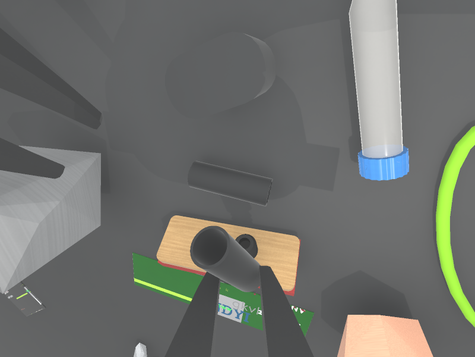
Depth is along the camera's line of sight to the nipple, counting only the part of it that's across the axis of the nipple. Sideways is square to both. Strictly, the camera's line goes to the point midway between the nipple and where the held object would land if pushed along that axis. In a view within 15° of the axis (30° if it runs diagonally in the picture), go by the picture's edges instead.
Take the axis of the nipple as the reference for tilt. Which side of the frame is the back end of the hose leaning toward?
Left

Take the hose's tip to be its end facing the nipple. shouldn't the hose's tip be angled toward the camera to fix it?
no

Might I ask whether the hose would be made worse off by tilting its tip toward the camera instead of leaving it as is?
Yes

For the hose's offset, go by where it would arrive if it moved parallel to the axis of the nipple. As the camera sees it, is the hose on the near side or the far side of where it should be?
the near side

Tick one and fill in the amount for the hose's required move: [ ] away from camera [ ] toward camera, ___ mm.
Away from camera, 19 mm

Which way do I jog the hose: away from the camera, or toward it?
away
